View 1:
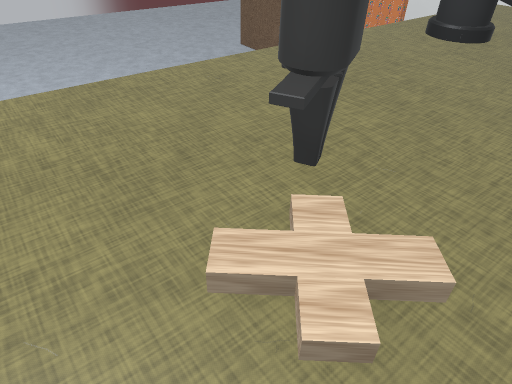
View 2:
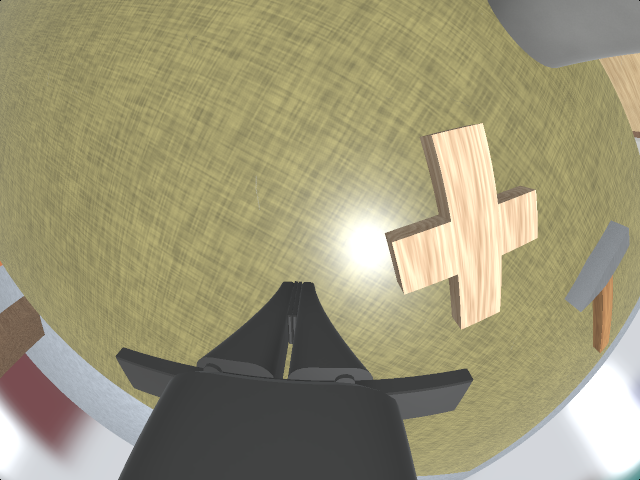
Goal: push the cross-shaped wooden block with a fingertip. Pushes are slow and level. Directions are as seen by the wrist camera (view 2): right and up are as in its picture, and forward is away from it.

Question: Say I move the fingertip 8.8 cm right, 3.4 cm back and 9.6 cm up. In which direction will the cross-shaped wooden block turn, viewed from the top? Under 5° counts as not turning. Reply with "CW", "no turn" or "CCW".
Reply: CW
